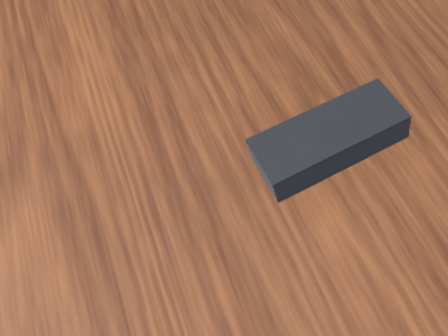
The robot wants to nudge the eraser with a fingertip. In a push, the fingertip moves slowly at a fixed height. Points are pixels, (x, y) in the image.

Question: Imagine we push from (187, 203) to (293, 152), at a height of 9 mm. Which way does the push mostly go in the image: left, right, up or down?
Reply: right

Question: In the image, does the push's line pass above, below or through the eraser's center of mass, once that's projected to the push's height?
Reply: Through it

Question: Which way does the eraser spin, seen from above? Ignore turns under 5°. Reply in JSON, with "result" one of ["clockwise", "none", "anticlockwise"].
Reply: {"result": "none"}
